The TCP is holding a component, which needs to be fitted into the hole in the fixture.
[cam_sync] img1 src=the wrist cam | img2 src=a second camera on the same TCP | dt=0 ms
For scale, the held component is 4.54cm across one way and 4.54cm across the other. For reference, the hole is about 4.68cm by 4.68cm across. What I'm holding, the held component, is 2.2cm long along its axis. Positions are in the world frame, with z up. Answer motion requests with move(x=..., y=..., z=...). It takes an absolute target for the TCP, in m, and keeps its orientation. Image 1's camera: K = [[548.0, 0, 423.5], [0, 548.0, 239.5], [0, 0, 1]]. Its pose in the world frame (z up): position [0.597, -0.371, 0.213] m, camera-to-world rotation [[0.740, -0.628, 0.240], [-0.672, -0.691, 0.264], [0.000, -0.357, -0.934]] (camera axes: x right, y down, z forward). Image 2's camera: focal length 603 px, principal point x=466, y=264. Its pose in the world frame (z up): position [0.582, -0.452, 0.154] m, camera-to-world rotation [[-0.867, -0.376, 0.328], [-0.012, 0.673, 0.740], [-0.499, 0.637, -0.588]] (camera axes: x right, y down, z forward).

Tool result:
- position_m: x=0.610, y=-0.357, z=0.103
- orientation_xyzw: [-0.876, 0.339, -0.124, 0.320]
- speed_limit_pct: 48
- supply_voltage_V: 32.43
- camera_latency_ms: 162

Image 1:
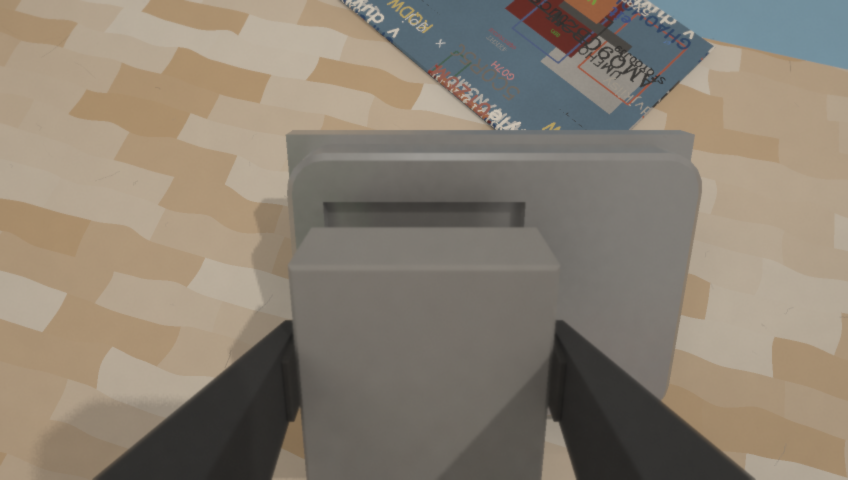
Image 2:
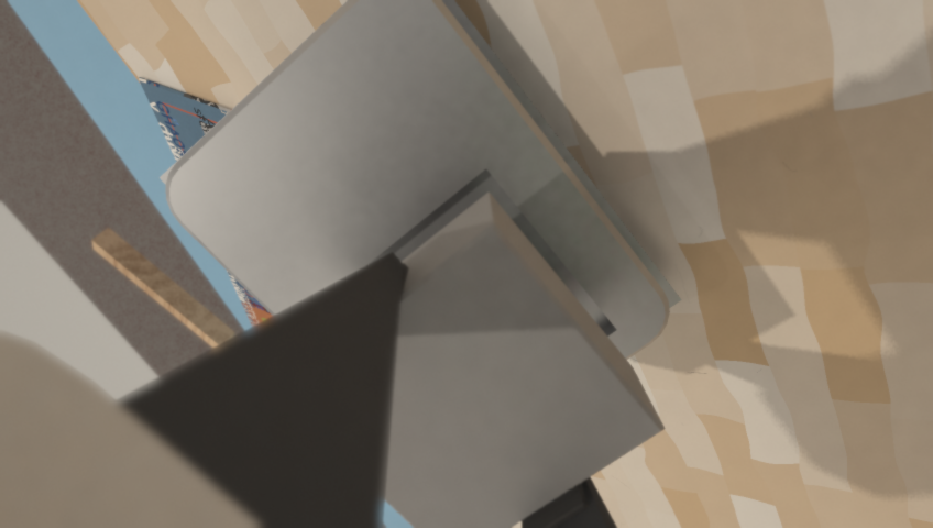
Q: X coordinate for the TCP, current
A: 0.610

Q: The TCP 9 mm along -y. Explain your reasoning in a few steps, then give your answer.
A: Now at x=0.610, y=-0.357, z=0.103
Move by x=0.000, y=-0.009, z=0.000
x: 0.610 + 0.000 = 0.610
y: -0.357 - 0.009 = -0.366
z: 0.103 + 0.000 = 0.103
Answer: move(x=0.610, y=-0.366, z=0.103)

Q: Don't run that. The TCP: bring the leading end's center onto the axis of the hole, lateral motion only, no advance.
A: move(x=0.610, y=-0.357, z=0.103)
